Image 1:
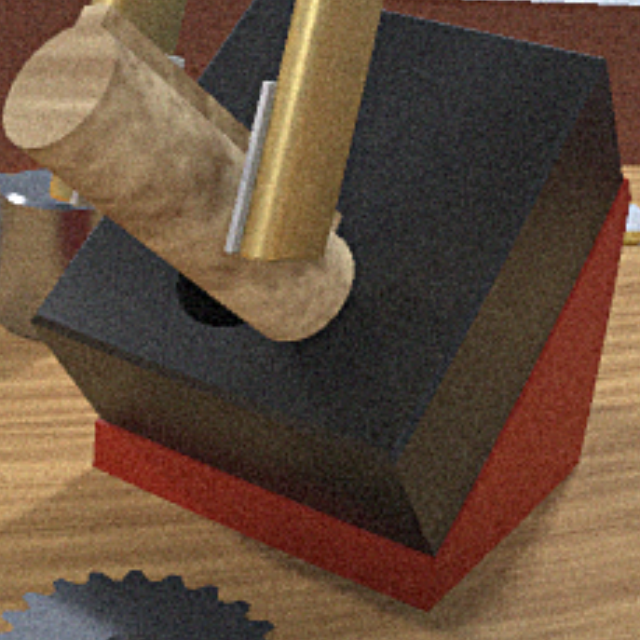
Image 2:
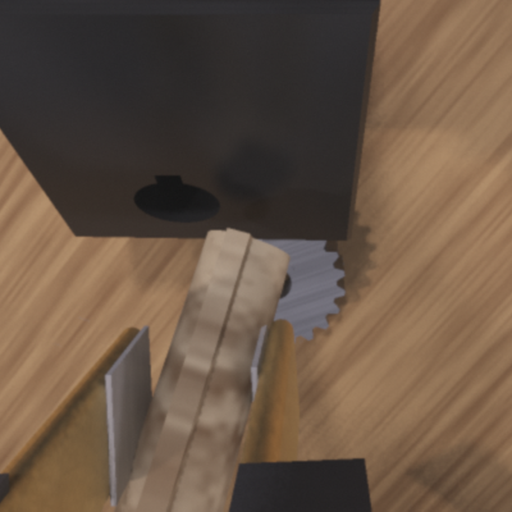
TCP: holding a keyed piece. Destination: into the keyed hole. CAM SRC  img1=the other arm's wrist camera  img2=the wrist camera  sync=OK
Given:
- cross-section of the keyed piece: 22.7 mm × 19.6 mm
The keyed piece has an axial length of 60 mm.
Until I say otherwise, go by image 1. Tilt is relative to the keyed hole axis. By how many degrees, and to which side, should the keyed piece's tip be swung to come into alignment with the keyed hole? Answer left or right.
18 degrees, left
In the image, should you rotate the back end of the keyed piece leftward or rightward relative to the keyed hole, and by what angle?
Rightward, 18°
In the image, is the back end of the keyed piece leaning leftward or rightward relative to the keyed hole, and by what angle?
Leftward, 18°
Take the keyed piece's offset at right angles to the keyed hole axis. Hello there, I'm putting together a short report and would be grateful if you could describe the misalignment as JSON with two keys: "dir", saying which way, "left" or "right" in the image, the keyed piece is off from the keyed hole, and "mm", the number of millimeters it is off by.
{"dir": "right", "mm": 9}
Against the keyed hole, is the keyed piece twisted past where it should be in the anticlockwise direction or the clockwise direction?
anticlockwise
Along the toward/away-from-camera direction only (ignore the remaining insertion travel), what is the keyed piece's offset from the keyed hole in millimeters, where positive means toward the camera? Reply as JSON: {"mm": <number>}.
{"mm": 15}
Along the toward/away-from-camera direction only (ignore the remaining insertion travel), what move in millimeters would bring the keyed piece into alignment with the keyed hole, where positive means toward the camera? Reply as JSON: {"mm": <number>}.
{"mm": -15}
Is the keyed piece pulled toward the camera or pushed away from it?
pulled
